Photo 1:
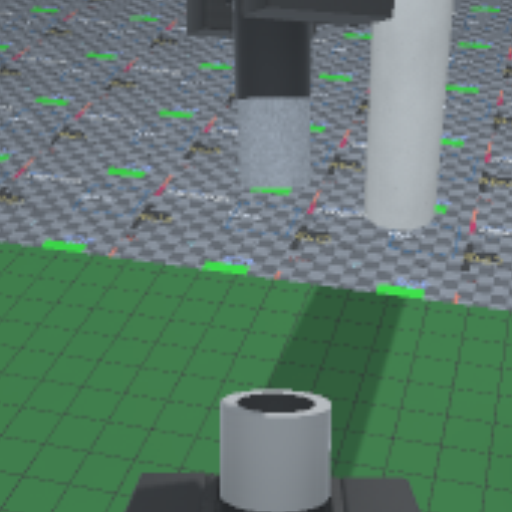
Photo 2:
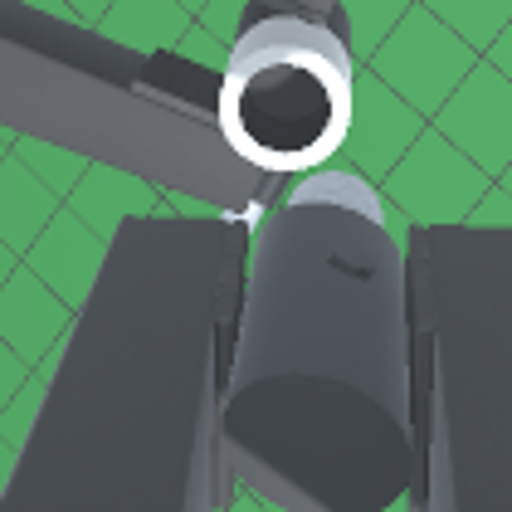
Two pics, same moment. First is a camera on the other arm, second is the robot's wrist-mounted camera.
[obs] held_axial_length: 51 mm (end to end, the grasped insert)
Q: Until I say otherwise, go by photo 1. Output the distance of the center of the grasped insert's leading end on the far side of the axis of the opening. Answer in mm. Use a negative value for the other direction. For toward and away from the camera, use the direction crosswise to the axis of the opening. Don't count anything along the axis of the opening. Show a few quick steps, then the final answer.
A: Photo 1: tip at x=275, y=186, opening at x=276, y=402
Photo 2: tip at x=333, y=216, opening at x=284, y=108
Let g be the gap along the axis, d the offset away from photo 1's camera, and s the offset to the right in photo 1
s ≈ -0.7 mm
In photo 1 it looks 30.7 mm out along the axis: 0.97 g + 0.24 d = 30.7
In photo 2 it looks 6.4 mm across the axis (right is positive): 0.97 d - 0.26 s = 6.4
Solving: g = 30.1 mm, d = 6.4 mm
Answer: 6.4
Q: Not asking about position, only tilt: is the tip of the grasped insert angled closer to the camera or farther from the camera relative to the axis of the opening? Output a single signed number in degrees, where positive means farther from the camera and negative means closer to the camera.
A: 2
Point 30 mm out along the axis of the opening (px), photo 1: x=280, y=188
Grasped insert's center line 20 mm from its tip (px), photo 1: x=272, y=41
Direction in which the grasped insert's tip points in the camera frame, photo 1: [0.02, 0.98, 0.18]
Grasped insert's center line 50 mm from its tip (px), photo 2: x=316, y=440
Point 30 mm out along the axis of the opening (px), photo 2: x=273, y=200
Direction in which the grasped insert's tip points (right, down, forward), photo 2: [0.04, -0.18, 0.98]
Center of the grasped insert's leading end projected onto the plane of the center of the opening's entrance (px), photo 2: x=336, y=122
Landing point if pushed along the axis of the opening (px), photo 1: x=271, y=392
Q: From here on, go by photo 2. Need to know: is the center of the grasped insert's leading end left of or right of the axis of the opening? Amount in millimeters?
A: Right, 6.3 mm
